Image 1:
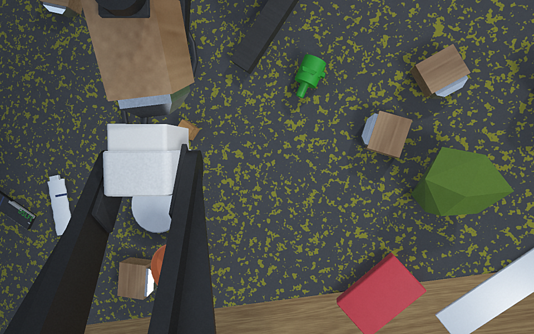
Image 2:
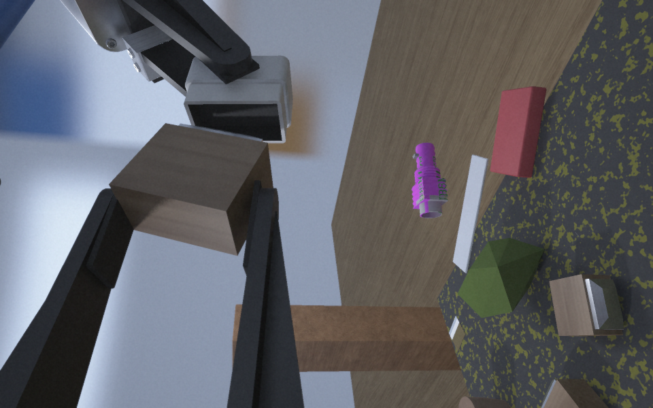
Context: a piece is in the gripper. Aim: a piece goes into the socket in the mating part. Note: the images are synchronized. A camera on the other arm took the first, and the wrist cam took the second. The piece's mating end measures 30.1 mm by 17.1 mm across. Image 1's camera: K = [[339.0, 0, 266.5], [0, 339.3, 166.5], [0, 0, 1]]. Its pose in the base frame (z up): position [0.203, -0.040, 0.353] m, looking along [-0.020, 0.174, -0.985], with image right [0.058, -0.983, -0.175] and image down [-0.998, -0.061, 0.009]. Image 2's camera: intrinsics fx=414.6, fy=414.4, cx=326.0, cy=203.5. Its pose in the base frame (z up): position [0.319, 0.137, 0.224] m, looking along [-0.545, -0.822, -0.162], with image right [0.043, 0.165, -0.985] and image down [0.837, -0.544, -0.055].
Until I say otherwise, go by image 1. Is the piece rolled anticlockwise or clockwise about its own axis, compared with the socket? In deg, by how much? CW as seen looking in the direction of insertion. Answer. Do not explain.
0°
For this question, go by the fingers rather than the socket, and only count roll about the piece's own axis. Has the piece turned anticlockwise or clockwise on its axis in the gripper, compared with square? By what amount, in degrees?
1° clockwise
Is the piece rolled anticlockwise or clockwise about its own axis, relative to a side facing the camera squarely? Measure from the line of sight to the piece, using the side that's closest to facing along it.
clockwise
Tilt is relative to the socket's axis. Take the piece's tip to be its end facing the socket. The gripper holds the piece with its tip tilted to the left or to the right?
The tip is tilted to the right.
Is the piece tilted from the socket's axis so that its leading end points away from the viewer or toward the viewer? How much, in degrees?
13° away
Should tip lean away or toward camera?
toward
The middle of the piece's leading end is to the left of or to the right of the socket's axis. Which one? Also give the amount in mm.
3.4 mm right
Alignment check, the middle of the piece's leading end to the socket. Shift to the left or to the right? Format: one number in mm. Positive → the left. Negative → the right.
+3.4
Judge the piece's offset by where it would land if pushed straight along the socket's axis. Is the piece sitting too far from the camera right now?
No
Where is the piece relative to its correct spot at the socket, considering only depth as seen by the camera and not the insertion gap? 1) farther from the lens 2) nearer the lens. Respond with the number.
2
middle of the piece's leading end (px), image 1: (161, 111)
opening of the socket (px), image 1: (152, 126)
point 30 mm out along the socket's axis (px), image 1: (151, 45)
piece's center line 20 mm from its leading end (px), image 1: (149, 55)
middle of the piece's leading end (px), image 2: (230, 142)
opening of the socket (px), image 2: (237, 123)
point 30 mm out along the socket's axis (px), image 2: (224, 189)
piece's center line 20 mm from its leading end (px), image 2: (204, 180)
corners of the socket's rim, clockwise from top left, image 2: (187, 104), (277, 103), (282, 140), (200, 141)
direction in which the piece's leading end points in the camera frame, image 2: [0.28, -0.70, 0.65]
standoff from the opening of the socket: 5.3 mm
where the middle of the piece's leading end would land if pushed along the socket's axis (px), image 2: (232, 132)
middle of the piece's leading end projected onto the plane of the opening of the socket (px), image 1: (162, 126)
